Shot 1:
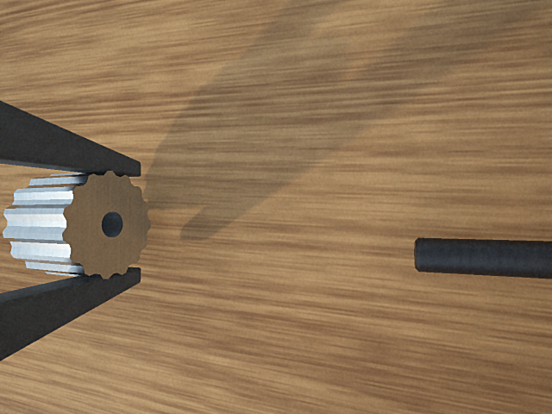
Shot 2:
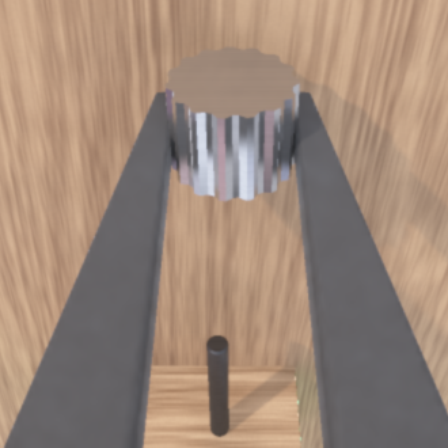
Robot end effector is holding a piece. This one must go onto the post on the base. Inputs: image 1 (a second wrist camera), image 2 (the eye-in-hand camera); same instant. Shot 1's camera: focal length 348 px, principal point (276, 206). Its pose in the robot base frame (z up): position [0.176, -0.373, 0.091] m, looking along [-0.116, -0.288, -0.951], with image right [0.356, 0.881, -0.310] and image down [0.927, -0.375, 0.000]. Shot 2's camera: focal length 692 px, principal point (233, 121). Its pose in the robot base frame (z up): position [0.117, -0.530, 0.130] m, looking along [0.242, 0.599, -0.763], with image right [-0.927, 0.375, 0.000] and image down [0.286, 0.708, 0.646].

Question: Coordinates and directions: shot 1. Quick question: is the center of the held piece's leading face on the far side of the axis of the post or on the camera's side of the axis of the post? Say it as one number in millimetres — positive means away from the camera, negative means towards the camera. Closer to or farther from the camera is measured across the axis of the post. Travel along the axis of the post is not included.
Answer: 0.5

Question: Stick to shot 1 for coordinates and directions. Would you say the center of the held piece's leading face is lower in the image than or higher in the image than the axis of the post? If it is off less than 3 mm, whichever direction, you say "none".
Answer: higher

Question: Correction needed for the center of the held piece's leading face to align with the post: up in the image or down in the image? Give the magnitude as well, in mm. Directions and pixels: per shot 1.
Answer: down, 4.4 mm

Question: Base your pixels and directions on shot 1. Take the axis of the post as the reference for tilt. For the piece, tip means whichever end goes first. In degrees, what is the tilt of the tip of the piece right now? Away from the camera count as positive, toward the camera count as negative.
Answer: -4.4°
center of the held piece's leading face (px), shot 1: (112, 224)
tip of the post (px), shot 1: (415, 254)
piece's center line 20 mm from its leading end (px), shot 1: (57, 223)
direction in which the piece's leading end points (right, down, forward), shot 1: [0.92, -0.01, -0.38]
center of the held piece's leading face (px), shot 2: (233, 159)
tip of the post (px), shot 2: (217, 343)
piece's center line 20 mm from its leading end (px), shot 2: (232, 81)
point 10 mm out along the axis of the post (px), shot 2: (216, 323)
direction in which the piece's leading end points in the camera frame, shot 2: [0.01, 0.81, 0.59]
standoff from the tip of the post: 69.9 mm
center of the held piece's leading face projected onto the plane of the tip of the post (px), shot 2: (233, 340)
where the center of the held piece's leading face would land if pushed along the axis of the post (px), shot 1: (414, 230)
